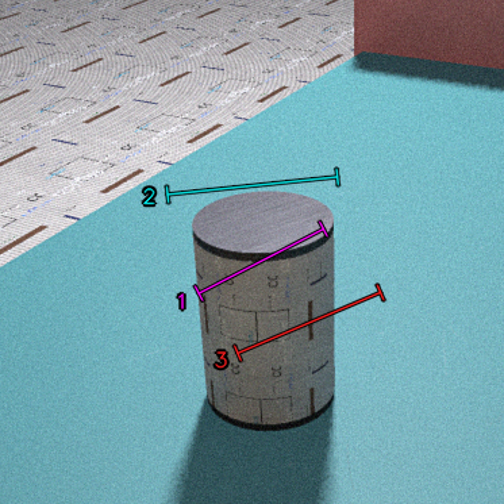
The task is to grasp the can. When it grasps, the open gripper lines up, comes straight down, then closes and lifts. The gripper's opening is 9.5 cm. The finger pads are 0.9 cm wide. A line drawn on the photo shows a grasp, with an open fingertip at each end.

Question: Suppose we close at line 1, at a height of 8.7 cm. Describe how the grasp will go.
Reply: It's held firmly, and lifts cleanly.
